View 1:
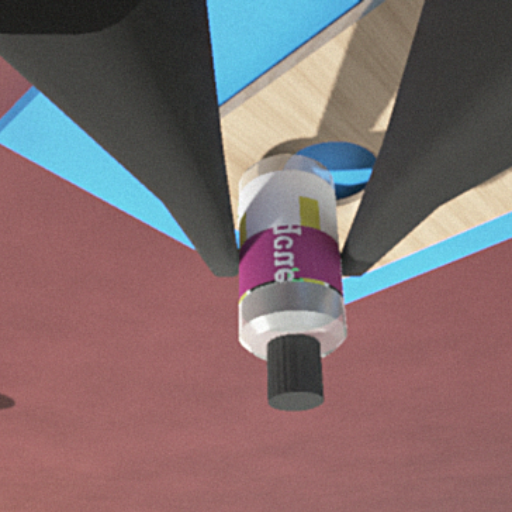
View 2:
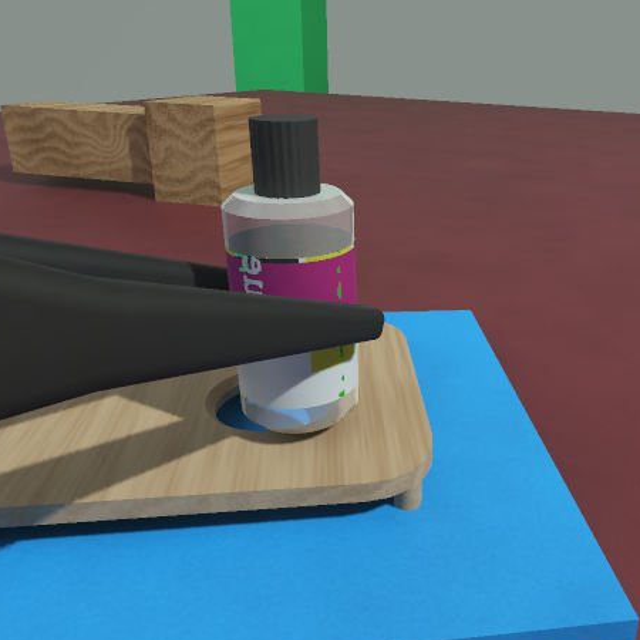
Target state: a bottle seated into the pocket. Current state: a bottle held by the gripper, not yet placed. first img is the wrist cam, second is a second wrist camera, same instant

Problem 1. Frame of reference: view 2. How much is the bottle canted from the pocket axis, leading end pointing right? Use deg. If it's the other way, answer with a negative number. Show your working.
Leading end at [301, 408]
50 mm back along its center line: [284, 142]
If it were straight, that would be at [289, 141]
The difference has a component of 5.1 px left
At about 6.26 px/mm, that's 5.1 / 6.26 = 0.8 mm
Its tail end leans asin(0.8 / 50) = 1° that way, so its leading end points right
=> +1
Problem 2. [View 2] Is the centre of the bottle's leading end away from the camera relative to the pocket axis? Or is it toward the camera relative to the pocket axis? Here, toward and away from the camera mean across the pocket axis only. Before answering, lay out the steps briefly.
View 2: leading end at [301, 408], pocket at [274, 395]
View 1: leading end at [286, 181], pocket at [331, 182]
Let g be the gap along the axis, d the offset away from view 2's camera, and s the offset to the right in view 2
s ≈ 5.1 mm
In view 2 it looks -2.8 mm out along the axis: 0.88 g + 0.48 d - 0.01 s = -2.8
In view 1 it looks -10.3 mm across the axis (right is positive): 0.62 d - 0.79 s = -10.3
Solving: g = 2.4 mm, d = -10.1 mm
=> toward
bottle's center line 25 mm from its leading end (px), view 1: [290, 273]
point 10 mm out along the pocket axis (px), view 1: [333, 216]
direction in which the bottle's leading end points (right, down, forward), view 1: [-0.03, -0.90, 0.44]
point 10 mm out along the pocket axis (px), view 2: [272, 351]
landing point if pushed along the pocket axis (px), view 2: [302, 419]
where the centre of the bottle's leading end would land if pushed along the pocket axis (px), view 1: [285, 172]
